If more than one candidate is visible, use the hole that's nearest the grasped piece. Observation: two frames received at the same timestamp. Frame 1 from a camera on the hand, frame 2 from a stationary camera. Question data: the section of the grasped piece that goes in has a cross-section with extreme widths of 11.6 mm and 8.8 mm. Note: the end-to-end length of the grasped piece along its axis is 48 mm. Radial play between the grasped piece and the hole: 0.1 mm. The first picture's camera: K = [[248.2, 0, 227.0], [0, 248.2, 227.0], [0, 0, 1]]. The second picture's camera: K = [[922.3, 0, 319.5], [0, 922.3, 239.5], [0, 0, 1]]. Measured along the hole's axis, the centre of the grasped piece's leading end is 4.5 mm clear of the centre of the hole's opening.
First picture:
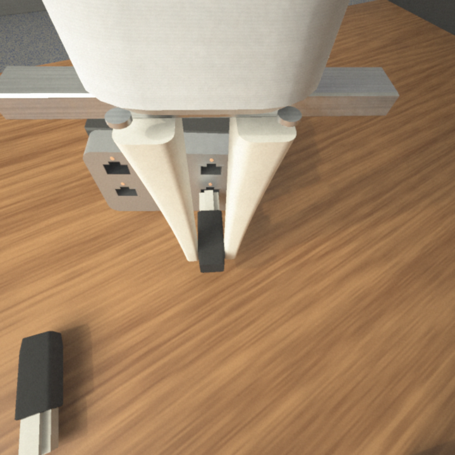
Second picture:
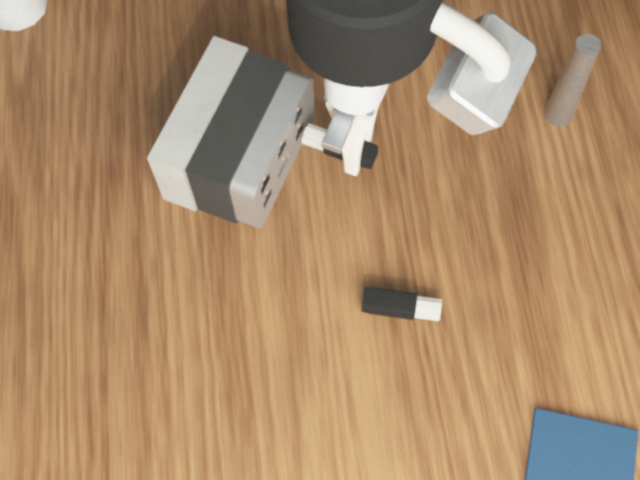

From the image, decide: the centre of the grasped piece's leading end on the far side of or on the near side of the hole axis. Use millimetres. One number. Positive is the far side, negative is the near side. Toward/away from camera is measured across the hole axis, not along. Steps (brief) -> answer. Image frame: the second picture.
The second picture: tip at (305, 133), hole at (299, 132)
The first picture: tip at (208, 195), hole at (209, 192)
Let g be the gap along the axis, d the offset away from the second picture's camera, and s the offset downward in the second picture
s ≈ -0.5 mm
In the second picture it looks 3.7 mm out along the axis: 0.97 g + 0.22 d = 3.7
In the first picture it looks -0.7 mm across the axis (right is positive): 0.4 d - 0.91 s = -0.7
Solving: g = 4.5 mm, d = -2.9 mm
Final answer: -2.9
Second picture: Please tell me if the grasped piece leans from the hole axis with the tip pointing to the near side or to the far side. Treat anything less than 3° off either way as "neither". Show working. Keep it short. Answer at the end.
If it were straight, the grasped piece would be seen about 77° from end-on
It's seen about 77° from end-on
Its rear end leans 77 - 77 = 0°
Final answer: neither
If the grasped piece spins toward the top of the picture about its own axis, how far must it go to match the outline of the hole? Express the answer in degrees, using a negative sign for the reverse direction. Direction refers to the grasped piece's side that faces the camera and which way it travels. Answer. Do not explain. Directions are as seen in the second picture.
3
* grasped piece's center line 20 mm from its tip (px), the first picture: (210, 223)
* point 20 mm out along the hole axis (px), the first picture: (211, 219)
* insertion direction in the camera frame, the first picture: [-0.07, -0.87, 0.49]
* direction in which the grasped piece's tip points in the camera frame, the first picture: [-0.07, -0.87, 0.49]
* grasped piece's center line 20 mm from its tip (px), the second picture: (334, 143)
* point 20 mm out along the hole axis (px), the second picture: (328, 142)
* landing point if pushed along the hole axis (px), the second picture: (298, 131)
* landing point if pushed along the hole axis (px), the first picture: (208, 189)
